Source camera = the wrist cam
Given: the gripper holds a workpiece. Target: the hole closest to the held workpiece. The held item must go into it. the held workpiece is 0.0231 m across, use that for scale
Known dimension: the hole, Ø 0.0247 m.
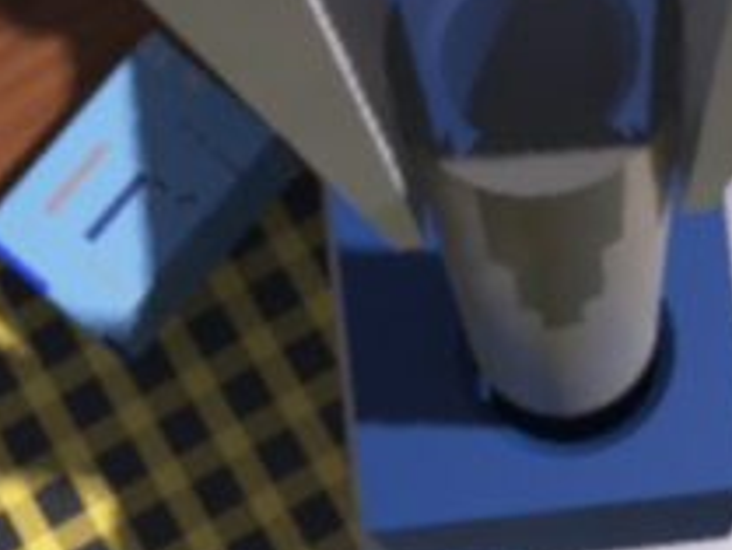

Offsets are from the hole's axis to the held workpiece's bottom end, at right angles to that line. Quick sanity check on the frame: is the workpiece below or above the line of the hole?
Above

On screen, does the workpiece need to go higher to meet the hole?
No
